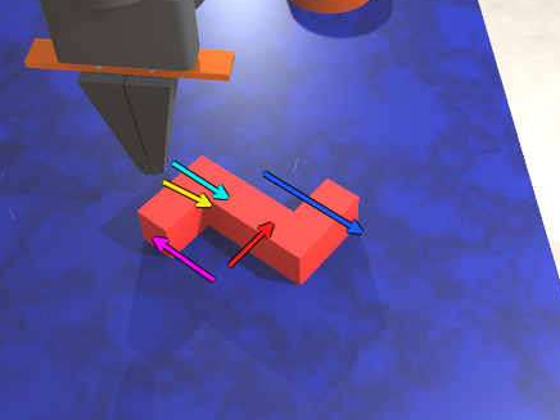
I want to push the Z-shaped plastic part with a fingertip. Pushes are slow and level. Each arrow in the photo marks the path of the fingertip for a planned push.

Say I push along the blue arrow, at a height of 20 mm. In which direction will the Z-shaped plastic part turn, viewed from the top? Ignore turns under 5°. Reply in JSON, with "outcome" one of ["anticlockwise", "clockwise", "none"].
{"outcome": "clockwise"}
